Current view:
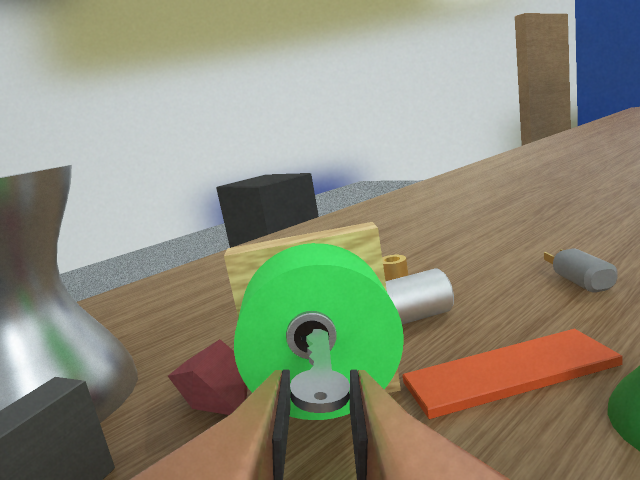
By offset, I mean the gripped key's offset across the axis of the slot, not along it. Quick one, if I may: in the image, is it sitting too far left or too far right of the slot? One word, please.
right
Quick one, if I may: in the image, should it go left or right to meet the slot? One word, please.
left
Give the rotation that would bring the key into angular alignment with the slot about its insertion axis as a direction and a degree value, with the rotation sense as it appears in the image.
anticlockwise 9.6 deg
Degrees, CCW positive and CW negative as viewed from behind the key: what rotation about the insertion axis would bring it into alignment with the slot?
9.6°
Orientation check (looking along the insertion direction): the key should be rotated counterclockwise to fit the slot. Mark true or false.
True
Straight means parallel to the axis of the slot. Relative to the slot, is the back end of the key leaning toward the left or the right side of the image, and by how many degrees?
Toward the left side, 2.7 degrees
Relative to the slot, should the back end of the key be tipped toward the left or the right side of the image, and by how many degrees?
Toward the right side, 2.7 degrees
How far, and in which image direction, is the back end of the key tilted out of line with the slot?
2.7° to the left
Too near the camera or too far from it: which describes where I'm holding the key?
Too near the camera.
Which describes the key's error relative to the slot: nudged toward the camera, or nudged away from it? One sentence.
It's nudged toward the camera.
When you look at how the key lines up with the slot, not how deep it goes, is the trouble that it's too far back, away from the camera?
No
